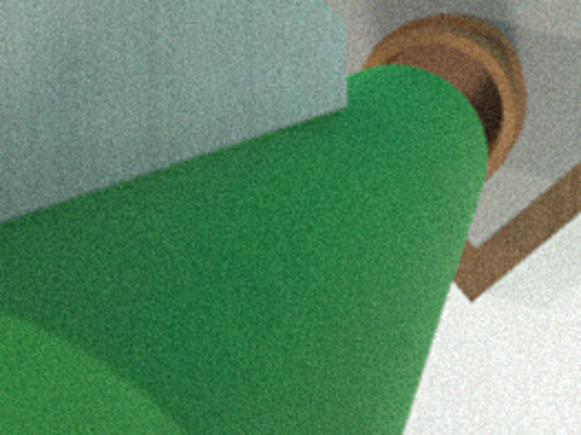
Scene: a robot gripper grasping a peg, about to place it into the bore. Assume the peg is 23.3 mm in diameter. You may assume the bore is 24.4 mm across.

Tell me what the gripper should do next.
Tilt the peg's back end 2° right, pivoting on its tip. Move the peg 1 mm right. Then slide it straight in.
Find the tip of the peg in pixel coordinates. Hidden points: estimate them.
x=394, y=157
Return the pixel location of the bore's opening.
x=432, y=115
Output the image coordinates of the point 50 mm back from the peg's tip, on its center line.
x=274, y=285
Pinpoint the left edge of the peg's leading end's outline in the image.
x=302, y=156
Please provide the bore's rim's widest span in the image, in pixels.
143 px
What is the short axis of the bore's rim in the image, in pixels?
142 px
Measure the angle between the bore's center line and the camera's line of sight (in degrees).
9°
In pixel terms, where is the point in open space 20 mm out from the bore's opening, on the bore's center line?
x=420, y=132
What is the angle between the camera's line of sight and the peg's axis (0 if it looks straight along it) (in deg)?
14°
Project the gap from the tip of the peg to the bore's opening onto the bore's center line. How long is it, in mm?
Hard to tell from nearly end-on: about 37 to 53 mm. A side view would settle it.
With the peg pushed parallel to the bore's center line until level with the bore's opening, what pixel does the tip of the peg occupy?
x=424, y=115
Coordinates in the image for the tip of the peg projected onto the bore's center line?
x=404, y=157
